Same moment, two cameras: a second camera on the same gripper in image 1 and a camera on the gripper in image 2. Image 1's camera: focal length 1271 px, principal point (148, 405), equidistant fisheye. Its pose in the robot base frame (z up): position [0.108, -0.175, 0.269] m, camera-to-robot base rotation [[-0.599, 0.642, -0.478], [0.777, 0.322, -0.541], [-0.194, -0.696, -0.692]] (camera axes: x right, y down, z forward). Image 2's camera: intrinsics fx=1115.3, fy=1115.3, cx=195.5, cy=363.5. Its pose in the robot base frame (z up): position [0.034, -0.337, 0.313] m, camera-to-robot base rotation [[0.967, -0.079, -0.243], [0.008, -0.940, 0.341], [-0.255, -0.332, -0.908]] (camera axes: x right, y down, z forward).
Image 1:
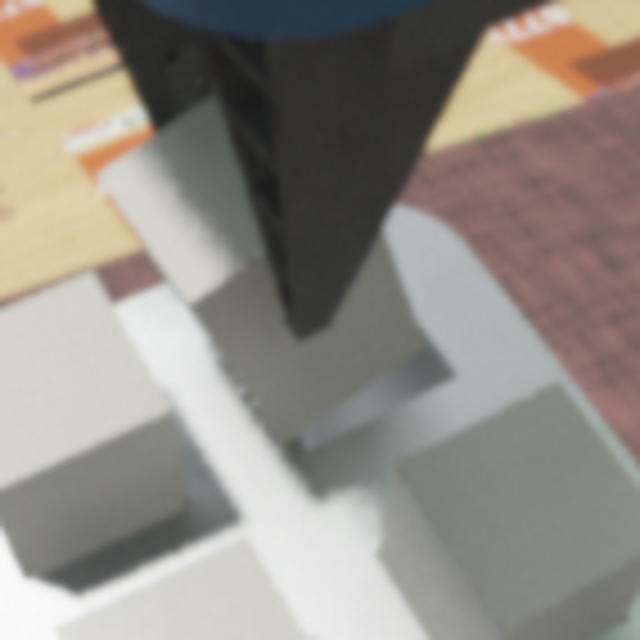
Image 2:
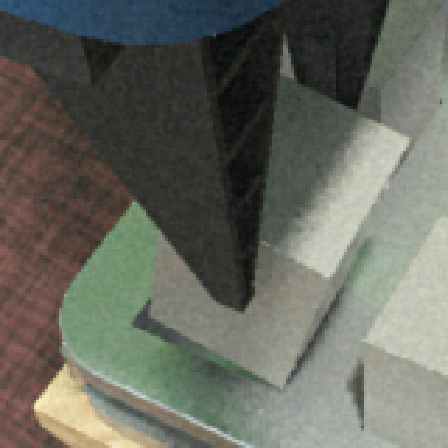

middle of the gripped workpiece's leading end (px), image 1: (308, 336)
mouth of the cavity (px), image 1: (340, 348)
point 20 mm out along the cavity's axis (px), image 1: (344, 267)
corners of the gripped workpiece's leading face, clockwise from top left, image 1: (198, 328), (332, 234), (425, 346), (281, 447)
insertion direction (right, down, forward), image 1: [0.09, 0.53, 0.84]
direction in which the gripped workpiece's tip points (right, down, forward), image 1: [0.35, 0.43, 0.83]
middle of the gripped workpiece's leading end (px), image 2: (250, 294)
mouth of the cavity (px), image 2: (231, 297)
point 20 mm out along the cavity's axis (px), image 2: (218, 225)
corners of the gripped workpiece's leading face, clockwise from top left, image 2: (221, 204), (349, 272), (282, 389), (149, 316)
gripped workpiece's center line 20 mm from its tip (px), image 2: (267, 237)
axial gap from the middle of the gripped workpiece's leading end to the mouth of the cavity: 5 mm
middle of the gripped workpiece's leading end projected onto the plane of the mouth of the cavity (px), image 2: (253, 311)
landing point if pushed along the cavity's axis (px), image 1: (308, 356)
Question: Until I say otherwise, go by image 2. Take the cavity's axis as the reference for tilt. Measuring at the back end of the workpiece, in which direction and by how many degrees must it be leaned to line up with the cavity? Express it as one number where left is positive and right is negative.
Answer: +11°
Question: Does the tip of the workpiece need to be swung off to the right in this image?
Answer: Yes.
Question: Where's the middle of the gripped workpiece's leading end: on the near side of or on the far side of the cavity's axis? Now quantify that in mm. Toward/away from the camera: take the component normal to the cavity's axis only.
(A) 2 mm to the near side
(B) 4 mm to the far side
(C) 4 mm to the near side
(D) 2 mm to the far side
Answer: C
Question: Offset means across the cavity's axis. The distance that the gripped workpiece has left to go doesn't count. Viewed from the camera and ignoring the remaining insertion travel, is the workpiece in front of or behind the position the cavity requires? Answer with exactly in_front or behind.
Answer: in_front
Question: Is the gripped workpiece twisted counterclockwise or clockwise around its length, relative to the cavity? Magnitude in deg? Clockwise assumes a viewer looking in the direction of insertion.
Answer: counterclockwise, 2°
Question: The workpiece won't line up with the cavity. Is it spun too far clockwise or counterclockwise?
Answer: It's spun 2° too far counterclockwise.
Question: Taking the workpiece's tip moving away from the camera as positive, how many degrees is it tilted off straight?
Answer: 12°
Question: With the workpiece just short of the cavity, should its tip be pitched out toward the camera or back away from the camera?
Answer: Out toward the camera
